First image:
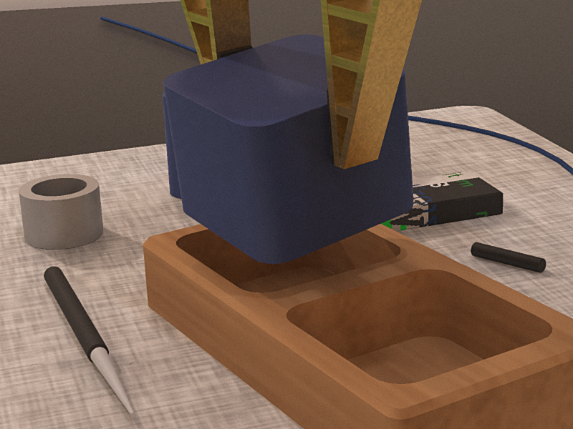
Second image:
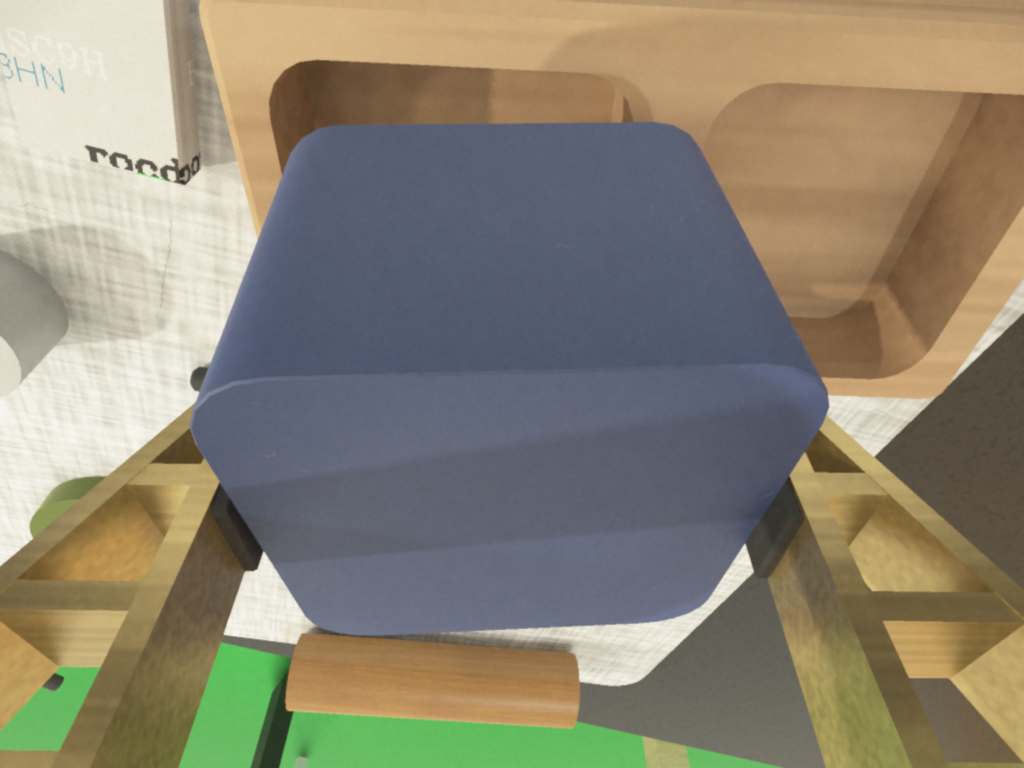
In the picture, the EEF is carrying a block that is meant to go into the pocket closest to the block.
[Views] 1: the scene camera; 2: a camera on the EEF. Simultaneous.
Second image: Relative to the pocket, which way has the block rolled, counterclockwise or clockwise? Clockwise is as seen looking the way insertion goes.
counterclockwise
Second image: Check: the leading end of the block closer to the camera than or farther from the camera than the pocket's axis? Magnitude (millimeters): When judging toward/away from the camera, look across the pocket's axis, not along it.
0 mm
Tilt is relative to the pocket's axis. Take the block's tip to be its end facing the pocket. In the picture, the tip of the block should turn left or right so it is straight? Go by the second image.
right
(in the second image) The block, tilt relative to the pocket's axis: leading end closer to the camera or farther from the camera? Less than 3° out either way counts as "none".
closer
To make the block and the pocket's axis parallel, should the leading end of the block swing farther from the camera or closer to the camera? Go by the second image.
farther
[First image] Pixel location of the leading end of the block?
(296, 205)
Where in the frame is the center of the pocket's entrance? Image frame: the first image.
(286, 245)
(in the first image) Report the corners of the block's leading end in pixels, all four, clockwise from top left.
(173, 206), (318, 151), (425, 205), (269, 270)
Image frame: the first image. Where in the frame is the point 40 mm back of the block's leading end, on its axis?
(282, 82)
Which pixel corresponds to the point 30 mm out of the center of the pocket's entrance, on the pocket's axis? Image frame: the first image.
(282, 154)
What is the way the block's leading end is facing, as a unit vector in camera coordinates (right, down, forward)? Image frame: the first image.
[0.10, 0.89, 0.45]
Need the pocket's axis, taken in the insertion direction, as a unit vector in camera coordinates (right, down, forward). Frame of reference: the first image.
[0.04, 0.94, 0.35]
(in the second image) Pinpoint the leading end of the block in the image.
(498, 296)
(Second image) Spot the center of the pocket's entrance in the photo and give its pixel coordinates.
(454, 241)
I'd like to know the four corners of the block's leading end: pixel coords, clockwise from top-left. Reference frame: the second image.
(270, 124), (718, 120), (641, 404), (353, 412)
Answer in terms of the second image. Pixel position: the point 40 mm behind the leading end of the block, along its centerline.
(511, 525)
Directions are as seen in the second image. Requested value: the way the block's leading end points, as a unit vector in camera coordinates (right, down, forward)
[-0.05, -0.75, 0.66]
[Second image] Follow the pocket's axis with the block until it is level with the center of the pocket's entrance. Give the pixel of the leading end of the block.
(500, 246)
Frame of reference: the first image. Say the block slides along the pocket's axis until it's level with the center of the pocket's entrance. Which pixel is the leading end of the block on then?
(298, 254)
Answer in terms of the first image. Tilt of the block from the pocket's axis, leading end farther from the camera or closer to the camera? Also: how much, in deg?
farther, 6°
